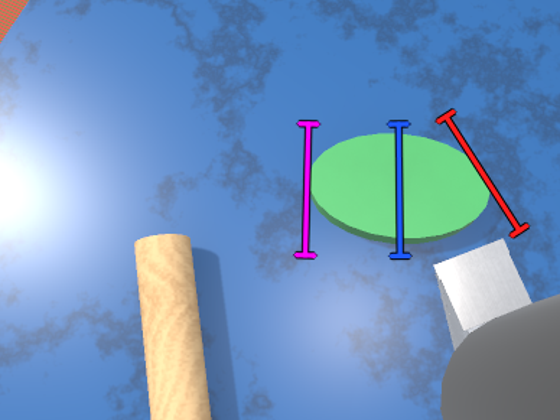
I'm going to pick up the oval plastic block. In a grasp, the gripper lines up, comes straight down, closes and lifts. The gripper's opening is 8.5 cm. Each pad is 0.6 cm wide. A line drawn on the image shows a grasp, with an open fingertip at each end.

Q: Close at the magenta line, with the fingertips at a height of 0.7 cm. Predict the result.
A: A finger catches its edge, and pushes it aside.
